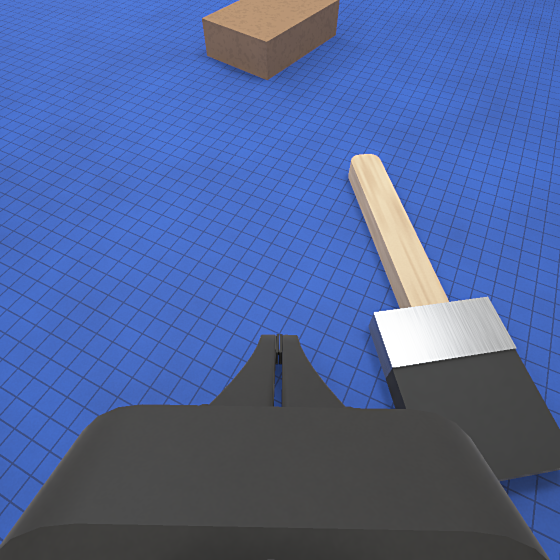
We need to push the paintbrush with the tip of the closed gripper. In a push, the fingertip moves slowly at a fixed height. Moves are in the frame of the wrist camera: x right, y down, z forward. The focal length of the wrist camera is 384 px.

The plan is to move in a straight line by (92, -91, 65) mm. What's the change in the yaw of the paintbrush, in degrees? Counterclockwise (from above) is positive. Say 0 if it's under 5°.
-25
